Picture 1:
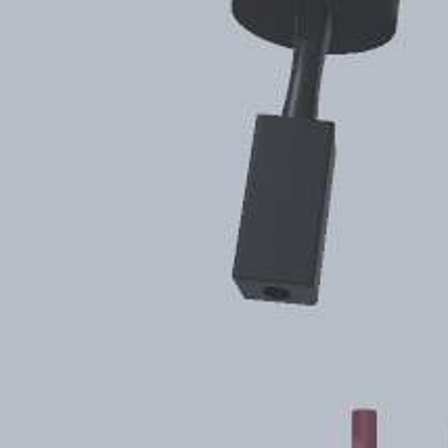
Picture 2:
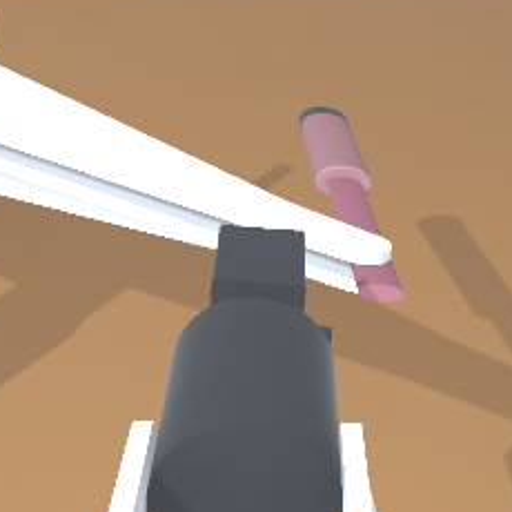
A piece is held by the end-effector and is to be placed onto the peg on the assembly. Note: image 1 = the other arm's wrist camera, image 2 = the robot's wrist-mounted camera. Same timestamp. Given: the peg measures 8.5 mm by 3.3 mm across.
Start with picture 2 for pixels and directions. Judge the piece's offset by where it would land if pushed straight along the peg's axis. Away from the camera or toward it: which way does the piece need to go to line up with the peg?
away
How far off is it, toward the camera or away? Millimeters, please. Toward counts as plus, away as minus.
+17.1 mm
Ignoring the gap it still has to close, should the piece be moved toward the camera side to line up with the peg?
No
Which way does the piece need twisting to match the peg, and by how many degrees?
Clockwise, 3°
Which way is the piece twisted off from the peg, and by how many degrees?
Counterclockwise, 3°
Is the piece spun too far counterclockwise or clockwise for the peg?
Counterclockwise
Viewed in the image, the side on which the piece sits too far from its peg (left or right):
Left
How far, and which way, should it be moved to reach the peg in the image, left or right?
19.1 mm right
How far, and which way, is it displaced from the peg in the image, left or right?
19.1 mm left
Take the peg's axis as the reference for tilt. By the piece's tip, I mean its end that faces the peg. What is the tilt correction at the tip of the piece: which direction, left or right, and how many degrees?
Left, 4°
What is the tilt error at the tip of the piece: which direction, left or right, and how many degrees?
Right, 4°
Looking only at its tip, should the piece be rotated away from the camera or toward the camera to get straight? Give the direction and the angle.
Away from the camera, 4°
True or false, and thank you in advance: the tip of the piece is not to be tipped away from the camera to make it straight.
False
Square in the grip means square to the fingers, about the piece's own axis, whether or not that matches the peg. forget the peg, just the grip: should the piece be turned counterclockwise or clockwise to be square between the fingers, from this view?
counterclockwise
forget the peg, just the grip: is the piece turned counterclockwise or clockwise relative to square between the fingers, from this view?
clockwise
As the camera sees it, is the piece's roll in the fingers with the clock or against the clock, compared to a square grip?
with the clock
